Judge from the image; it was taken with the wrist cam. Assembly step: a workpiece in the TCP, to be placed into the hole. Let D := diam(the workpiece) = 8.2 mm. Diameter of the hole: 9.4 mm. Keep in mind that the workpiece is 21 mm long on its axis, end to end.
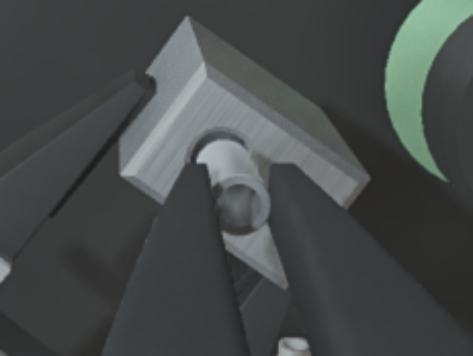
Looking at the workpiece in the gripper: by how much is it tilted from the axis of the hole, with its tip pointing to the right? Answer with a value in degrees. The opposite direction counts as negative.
-1
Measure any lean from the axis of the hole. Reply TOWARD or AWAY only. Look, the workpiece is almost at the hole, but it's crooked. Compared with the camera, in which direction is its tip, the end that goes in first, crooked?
AWAY
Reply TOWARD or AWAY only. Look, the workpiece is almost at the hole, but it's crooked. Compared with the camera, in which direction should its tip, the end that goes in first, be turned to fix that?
TOWARD
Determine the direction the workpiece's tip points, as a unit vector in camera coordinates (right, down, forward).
[0.05, -0.09, 1.00]
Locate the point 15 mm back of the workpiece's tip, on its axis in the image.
(234, 193)
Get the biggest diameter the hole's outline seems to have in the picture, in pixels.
61
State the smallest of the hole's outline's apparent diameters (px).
59
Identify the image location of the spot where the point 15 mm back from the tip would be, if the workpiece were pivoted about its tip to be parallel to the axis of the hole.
(233, 198)
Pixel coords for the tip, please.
(224, 167)
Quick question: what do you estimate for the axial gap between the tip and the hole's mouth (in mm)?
10.1
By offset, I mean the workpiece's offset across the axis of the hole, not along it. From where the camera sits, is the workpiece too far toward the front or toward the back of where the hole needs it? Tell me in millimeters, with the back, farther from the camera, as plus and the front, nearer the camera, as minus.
-2.1 mm
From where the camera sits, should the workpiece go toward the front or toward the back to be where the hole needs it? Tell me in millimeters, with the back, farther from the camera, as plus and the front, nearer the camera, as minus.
+2.1 mm
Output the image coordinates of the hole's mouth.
(221, 162)
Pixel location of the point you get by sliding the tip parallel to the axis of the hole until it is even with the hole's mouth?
(218, 149)
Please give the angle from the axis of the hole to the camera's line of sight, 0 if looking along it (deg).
16
